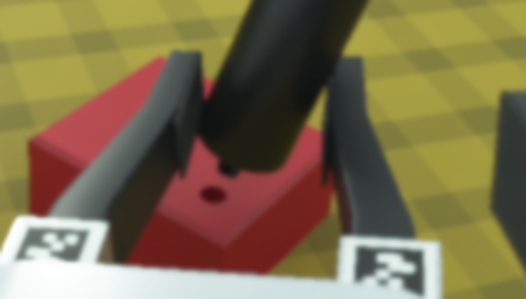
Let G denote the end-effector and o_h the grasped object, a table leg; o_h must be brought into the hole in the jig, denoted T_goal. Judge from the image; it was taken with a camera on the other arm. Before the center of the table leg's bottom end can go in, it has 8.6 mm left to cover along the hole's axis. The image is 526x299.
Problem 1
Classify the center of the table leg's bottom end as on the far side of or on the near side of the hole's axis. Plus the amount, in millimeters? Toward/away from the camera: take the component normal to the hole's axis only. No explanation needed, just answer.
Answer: 1.0 mm to the near side

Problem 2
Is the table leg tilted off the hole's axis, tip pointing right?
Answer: no

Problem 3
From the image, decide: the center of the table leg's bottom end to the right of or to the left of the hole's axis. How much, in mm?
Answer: 2.8 mm right
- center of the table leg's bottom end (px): (227, 170)
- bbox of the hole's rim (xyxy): [199, 185, 227, 203]
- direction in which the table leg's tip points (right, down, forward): [-0.34, 0.78, 0.52]
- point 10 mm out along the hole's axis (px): (216, 162)
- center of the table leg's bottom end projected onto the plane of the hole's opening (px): (224, 198)
